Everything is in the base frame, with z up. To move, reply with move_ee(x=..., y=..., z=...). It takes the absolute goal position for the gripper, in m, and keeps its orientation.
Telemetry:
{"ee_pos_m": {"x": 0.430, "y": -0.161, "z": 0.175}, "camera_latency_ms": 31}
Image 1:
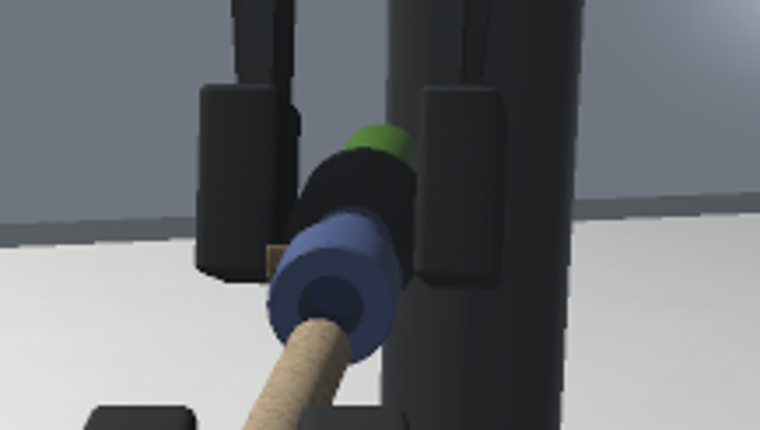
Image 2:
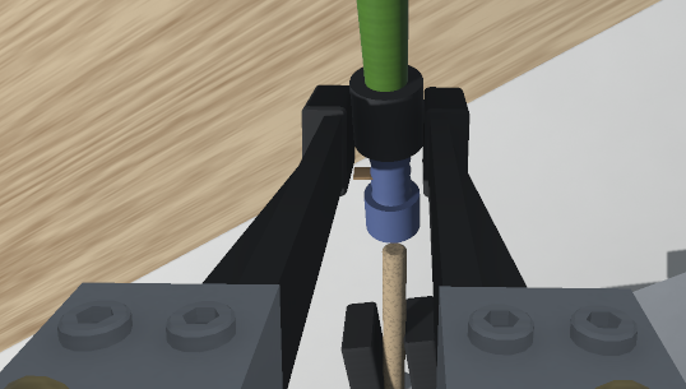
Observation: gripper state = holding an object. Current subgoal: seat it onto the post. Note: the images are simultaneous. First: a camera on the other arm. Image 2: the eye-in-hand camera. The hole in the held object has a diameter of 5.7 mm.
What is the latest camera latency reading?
31 ms
